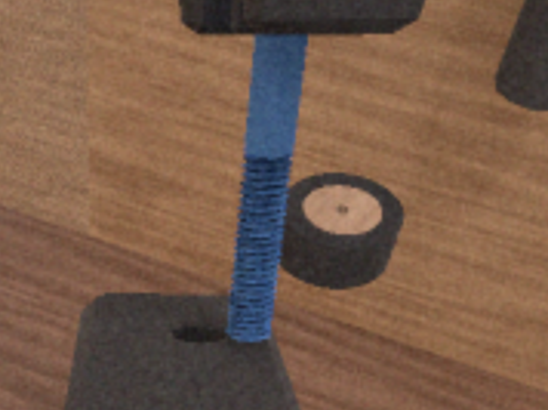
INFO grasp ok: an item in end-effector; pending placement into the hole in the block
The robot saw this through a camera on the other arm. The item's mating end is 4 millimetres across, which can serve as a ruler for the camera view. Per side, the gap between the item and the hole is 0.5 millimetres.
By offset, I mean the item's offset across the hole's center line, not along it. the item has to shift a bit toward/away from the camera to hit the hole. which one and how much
away, 2.8 mm
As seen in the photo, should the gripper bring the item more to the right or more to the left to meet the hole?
It should bring it more to the left.
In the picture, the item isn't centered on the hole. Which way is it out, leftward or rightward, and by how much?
Rightward, 4.5 mm
